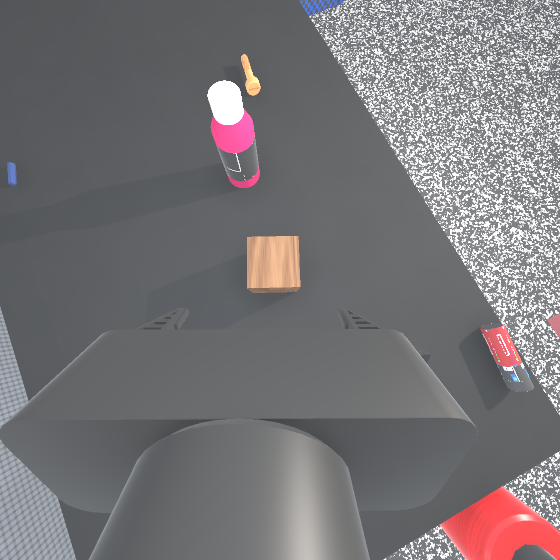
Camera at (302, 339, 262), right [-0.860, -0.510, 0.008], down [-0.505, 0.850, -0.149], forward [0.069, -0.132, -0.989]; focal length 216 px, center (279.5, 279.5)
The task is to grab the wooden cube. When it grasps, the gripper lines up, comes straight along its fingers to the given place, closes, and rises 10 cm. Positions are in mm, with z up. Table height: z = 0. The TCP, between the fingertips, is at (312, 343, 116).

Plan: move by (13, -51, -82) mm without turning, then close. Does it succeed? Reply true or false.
true

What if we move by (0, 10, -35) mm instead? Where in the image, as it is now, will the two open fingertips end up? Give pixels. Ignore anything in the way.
(198, 321) and (320, 321)

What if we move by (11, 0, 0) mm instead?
(174, 301) and (322, 301)

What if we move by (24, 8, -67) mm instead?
(191, 305) and (293, 305)

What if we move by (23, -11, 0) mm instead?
(170, 278) and (316, 278)

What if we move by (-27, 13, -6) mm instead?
(214, 347) and (360, 347)

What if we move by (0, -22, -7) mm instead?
(209, 284) and (349, 284)

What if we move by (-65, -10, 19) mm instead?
(279, 353) and (453, 352)
